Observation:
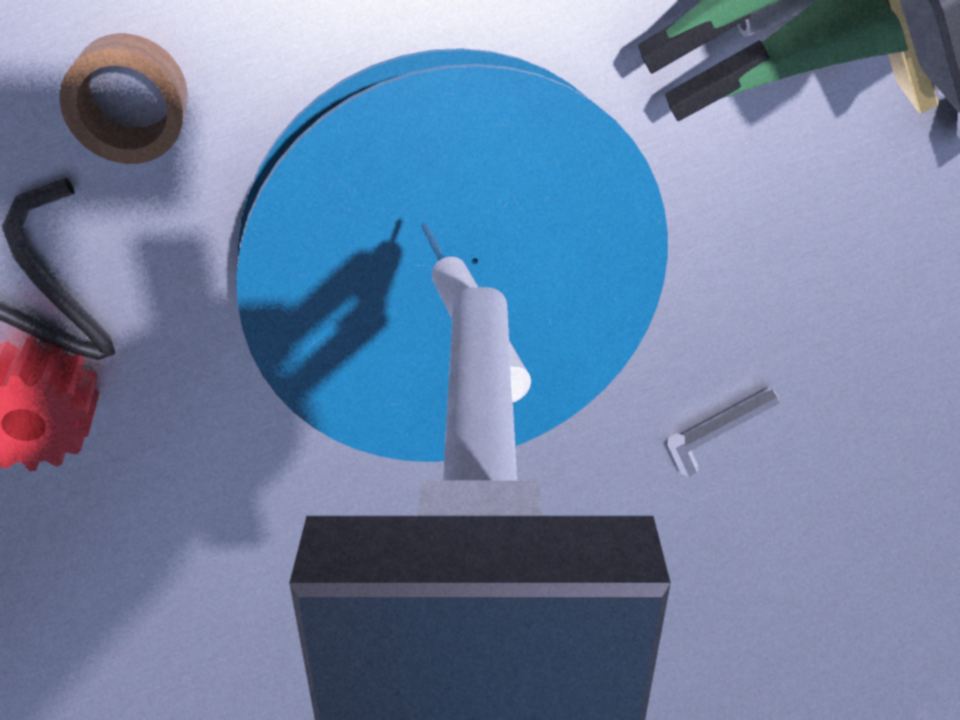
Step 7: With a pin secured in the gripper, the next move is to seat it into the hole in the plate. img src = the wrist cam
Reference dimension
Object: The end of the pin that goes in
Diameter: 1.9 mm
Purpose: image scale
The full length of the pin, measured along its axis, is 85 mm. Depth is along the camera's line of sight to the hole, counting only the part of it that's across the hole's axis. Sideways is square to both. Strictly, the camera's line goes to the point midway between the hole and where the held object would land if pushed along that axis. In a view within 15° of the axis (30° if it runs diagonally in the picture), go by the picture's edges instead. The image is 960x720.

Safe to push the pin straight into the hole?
Not yet. Tilt the pin's tail end 2.2 degrees to the left, pivoting on its tip. Move the pin 9.5 mm to the right and 29.8 mm away from the viewer. Then guide it straight in.
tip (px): [422, 222]
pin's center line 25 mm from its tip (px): [442, 261]
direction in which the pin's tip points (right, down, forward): [-0.27, -0.54, 0.80]
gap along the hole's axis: 19.9 mm
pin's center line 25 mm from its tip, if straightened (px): [438, 260]
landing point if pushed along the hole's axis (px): [411, 196]
